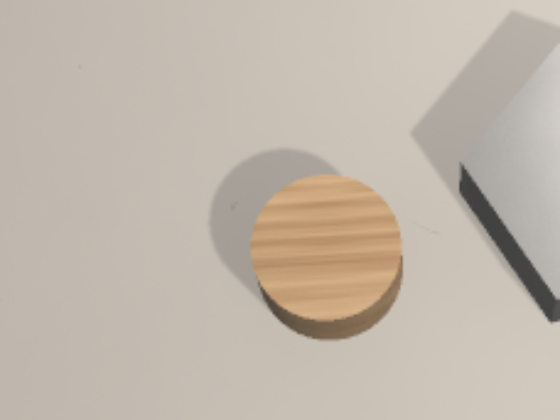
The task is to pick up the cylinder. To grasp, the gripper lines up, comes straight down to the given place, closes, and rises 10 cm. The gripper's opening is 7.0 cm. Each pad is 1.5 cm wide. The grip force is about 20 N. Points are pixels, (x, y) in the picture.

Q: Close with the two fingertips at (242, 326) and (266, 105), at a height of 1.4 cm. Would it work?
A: No.
